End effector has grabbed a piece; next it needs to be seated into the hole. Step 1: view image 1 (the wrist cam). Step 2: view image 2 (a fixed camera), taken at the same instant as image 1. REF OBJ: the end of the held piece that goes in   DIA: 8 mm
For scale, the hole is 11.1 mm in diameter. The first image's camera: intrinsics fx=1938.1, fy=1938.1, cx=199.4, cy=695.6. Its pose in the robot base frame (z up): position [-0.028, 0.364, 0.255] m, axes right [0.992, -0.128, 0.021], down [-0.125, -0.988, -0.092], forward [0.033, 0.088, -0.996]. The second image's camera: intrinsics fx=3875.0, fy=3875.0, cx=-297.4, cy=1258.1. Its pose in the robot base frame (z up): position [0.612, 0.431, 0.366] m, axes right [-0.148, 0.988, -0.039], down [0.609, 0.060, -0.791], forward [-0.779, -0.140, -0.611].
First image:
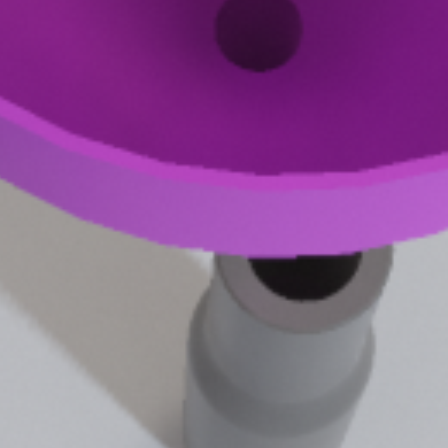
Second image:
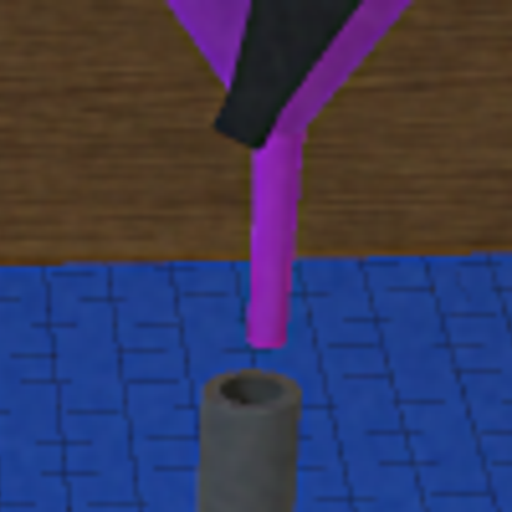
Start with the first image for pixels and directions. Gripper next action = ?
Shift the piece 5.9 mm right. Then push it straight in.
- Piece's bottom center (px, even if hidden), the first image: (246, 207)
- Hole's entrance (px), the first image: (304, 245)
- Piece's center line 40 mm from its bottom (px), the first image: (259, 12)
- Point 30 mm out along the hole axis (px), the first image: (332, 122)
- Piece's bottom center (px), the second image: (267, 341)
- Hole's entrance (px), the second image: (251, 389)
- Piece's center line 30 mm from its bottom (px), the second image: (277, 170)
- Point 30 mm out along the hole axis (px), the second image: (260, 221)
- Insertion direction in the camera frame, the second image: [0.04, 0.79, 0.61]
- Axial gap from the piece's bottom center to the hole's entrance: 6.4 mm
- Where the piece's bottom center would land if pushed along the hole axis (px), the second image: (265, 376)
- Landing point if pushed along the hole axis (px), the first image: (243, 230)

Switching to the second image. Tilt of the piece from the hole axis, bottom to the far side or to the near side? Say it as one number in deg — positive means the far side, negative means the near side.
-1

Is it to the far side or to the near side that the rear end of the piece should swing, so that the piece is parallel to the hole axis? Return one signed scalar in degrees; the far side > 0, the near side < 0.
-1

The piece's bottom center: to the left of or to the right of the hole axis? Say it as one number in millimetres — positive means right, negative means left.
2.2
